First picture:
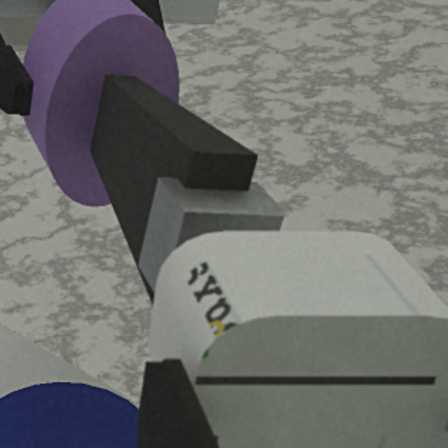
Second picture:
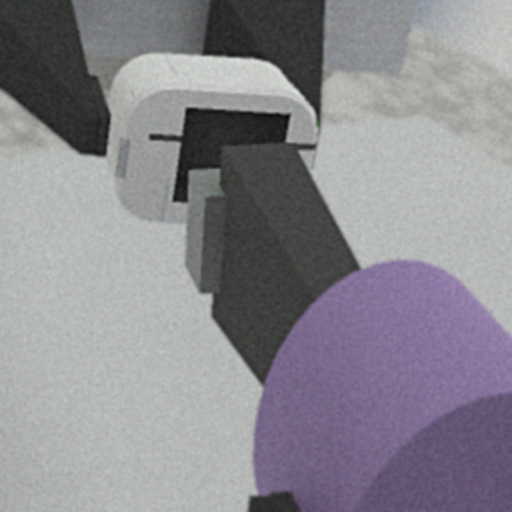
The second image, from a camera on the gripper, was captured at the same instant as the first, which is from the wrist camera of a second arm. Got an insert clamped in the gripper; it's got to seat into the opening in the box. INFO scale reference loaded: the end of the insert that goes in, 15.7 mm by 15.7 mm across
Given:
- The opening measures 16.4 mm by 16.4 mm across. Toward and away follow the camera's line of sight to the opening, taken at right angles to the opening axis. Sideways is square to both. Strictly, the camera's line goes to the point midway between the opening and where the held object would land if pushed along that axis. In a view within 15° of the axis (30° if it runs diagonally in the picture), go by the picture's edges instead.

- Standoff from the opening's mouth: 13 mm
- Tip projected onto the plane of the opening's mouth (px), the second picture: (218, 175)
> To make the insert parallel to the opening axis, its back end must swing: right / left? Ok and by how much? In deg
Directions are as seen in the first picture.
Right, 5°
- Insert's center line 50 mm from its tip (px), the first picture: (108, 110)
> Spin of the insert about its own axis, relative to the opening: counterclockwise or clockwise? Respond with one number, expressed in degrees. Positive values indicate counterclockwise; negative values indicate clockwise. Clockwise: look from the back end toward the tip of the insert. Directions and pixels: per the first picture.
6
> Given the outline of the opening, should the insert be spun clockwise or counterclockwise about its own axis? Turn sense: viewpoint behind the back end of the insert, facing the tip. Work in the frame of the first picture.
Clockwise
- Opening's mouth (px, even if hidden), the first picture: (253, 304)
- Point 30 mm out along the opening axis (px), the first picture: (179, 178)
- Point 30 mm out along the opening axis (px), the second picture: (281, 247)
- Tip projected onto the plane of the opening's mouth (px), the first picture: (260, 323)
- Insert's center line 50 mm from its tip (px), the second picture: (382, 440)
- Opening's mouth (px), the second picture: (230, 158)
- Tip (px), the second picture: (238, 212)
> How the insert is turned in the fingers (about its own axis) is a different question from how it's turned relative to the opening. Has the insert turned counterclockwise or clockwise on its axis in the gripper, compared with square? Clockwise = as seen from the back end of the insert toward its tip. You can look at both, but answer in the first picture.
Counterclockwise
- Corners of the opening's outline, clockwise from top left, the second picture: (185, 106), (291, 113), (273, 208), (171, 202)
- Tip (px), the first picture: (222, 258)
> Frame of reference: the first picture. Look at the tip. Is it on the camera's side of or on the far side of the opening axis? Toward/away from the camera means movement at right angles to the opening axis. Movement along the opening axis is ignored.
Far side
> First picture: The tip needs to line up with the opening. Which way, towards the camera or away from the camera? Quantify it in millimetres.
Towards, 3 mm
